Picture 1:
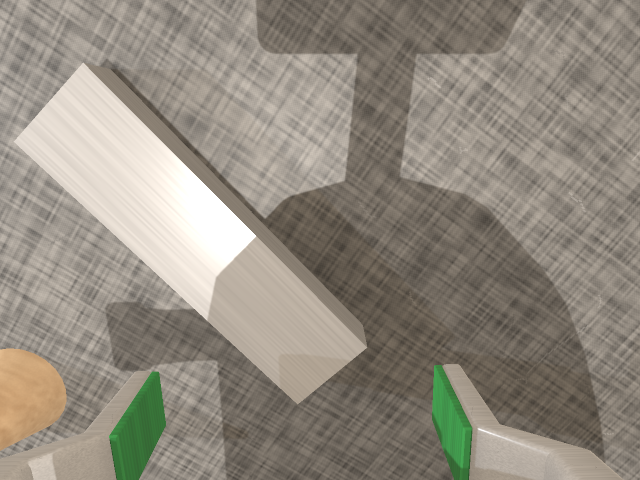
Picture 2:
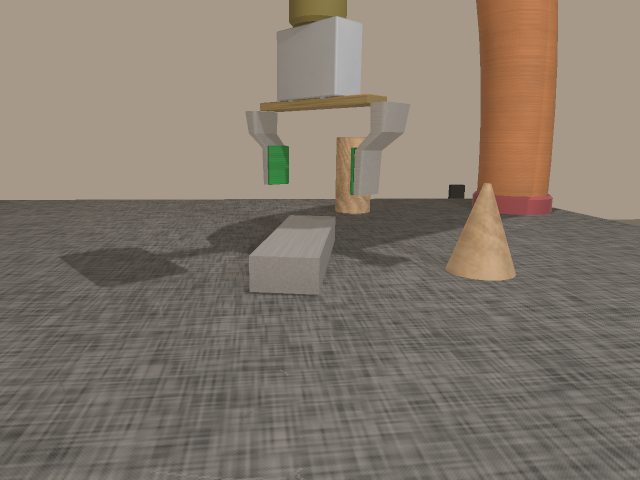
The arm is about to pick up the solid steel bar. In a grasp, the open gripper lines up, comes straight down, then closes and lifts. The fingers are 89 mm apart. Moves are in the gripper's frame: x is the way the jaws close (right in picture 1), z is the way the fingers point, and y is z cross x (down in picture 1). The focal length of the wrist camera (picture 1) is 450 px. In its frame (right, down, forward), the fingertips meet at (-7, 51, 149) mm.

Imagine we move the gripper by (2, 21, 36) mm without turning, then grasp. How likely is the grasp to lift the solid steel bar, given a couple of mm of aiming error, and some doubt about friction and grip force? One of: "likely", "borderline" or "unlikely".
unlikely

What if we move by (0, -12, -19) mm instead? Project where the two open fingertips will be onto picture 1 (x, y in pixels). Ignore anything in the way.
(135, 402) and (449, 395)

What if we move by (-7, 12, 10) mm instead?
(156, 410) and (404, 404)

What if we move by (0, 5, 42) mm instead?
(198, 349) and (408, 344)
